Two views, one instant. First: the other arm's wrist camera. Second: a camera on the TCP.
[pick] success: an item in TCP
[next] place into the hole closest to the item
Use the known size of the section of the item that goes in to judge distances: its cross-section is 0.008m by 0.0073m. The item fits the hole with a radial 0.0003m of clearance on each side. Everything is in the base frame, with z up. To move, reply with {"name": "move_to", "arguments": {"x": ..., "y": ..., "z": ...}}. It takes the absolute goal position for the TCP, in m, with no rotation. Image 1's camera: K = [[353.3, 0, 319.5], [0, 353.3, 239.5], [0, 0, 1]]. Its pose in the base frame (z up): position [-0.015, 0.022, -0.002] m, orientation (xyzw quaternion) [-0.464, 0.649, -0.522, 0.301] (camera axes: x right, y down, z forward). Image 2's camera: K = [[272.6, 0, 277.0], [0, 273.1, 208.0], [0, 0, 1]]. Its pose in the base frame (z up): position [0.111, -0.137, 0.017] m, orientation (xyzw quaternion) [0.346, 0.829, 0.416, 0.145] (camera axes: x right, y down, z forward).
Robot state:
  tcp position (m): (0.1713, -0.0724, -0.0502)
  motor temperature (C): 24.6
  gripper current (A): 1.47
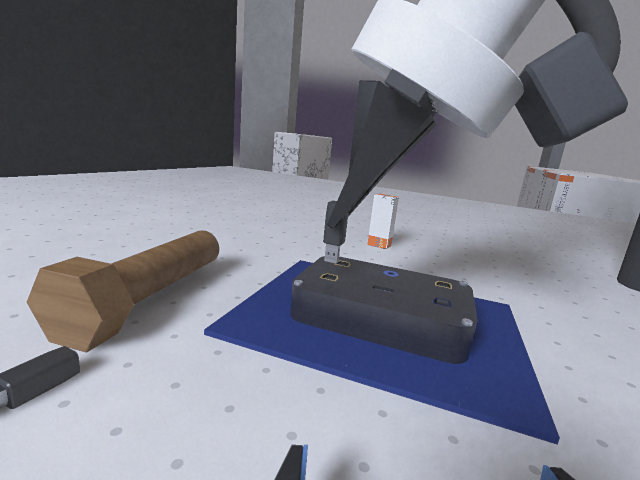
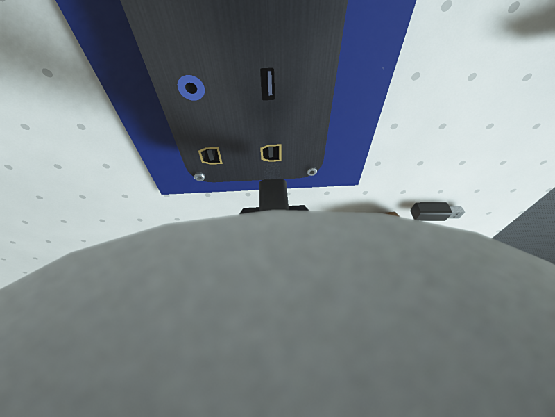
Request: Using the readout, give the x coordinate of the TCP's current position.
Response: 0.1713
